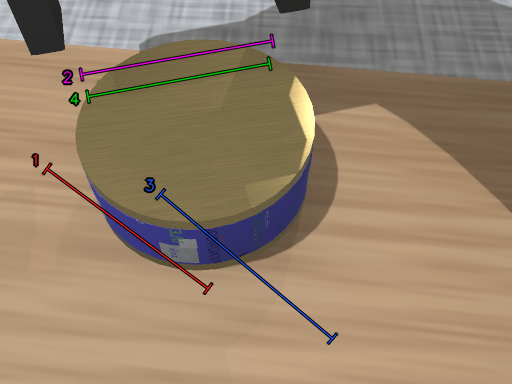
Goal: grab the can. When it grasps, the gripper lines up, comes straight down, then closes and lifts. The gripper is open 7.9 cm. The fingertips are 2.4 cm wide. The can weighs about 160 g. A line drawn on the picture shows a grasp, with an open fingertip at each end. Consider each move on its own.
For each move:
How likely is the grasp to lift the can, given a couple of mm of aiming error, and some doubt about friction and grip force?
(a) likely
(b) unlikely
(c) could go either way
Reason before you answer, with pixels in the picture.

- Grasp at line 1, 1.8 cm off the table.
Open fingertips: [47, 168] and [208, 288]
Way in: clear.
The fingers overlap it by 1.7 cm from their tips.
They meet a corner or a slope.
That's too steep for friction to hold.
Answer: b

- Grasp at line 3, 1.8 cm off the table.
Open fingertips: [160, 194] and [332, 338]
Way in: a finger hits the can at [155, 134].
Answer: b
